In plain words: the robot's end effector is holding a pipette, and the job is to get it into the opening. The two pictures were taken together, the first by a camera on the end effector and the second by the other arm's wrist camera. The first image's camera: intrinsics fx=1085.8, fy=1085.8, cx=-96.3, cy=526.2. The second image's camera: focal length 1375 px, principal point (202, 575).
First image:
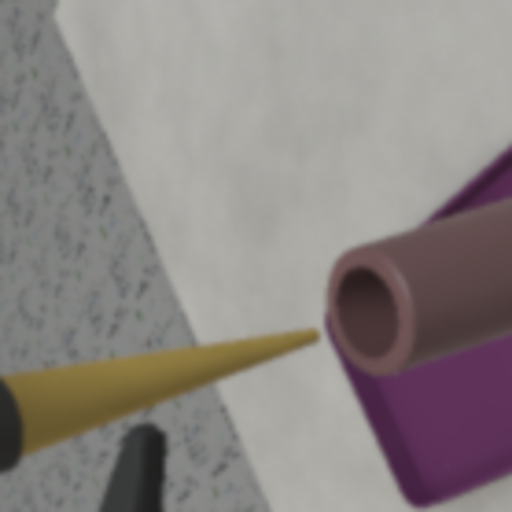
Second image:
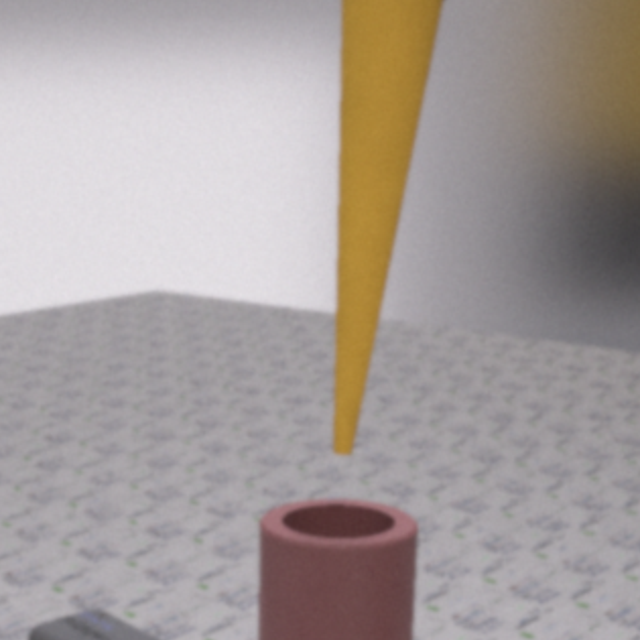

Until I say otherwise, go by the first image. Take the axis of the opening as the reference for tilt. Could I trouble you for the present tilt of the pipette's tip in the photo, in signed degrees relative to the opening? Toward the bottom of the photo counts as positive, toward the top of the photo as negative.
+2°

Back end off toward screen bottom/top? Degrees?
Toward screen top, 2°

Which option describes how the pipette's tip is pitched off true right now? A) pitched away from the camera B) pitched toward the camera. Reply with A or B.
A

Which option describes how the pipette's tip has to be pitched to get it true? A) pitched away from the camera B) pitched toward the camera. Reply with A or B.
B

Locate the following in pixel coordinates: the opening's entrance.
(366, 312)

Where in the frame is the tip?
(315, 335)

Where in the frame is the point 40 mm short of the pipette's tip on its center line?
(82, 397)

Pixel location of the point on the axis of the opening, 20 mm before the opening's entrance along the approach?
(248, 350)

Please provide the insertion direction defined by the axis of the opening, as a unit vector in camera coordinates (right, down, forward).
[0.93, -0.31, 0.17]

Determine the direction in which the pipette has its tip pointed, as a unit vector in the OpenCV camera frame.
[0.91, -0.27, 0.31]

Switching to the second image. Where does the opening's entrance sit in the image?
(338, 520)

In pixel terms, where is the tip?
(342, 453)

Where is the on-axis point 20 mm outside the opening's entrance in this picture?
(342, 360)

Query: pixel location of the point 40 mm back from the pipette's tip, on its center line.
(380, 108)

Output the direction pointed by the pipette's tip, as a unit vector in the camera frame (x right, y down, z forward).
[-0.08, 0.97, 0.23]

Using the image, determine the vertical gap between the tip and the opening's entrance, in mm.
8.8 mm

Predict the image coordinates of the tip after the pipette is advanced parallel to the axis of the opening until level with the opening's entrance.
(340, 523)

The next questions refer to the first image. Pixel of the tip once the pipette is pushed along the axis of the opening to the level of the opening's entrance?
(366, 318)

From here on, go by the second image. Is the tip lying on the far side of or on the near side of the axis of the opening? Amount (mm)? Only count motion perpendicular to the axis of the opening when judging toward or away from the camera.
Near side, 0.9 mm
